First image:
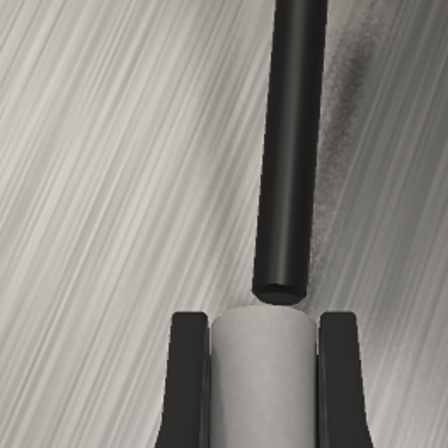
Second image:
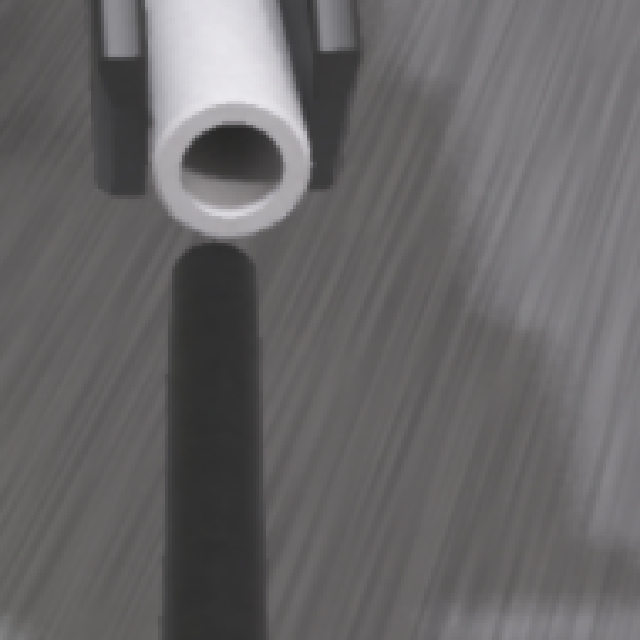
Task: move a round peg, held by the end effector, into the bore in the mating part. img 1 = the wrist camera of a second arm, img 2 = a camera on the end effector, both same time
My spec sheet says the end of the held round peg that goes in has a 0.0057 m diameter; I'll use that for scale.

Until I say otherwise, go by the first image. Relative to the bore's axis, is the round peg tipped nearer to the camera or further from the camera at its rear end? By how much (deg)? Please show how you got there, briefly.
Tip at (278, 299)
30 mm back along its center line: (299, 33)
If it were straight, that would be at (277, 46)
The difference has a component of 14.4 px nearer to the camera
At about 5.29 px/mm, that's 14.4 / 5.29 = 2.7 mm
Its rear end leans asin(2.7 / 30) = 5° that way, so its tip points further from the camera
Final answer: 5° nearer
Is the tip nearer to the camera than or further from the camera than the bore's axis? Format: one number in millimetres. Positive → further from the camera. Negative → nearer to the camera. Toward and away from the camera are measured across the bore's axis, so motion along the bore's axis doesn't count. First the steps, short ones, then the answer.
The first image: tip at (278, 299), bore at (264, 324)
The second image: tip at (214, 277), bore at (232, 170)
Let g be the gap along the axis, d the offset away from the first image's camera, and s the offset to the right in the first image
s ≈ 1.5 mm
In the first image it looks 2.5 mm out along the axis: 0.92 g - 0.38 d = 2.5
In the second image it looks 6.4 mm out along the axis: 0.49 g + 0.86 d - 0.14 s = 6.4
Solving: g = 4.8 mm, d = 5.0 mm
Final answer: 5.0
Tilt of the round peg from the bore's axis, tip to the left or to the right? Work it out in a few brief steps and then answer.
Tip at (278, 299)
30 mm back along its center line: (299, 33)
If it were straight, that would be at (277, 46)
The difference has a component of 21.3 px to the right
At about 9.3 px/mm, that's 21.3 / 9.3 = 2.3 mm
Its rear end leans asin(2.3 / 30) = 4° that way, so its tip points to the left
Final answer: Left
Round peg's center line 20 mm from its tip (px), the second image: (214, 428)
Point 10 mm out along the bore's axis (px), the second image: (245, 250)
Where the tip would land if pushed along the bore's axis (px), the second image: (208, 239)
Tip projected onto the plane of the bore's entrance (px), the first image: (279, 343)
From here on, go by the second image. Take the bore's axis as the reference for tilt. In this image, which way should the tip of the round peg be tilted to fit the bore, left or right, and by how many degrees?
Left, 4 degrees
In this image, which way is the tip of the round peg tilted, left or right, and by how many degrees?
Right, 4 degrees
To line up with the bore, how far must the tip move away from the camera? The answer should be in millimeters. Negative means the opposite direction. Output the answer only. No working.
-4.7
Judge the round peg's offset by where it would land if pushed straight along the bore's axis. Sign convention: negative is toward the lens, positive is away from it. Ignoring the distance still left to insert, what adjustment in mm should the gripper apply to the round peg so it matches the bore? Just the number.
-4.7
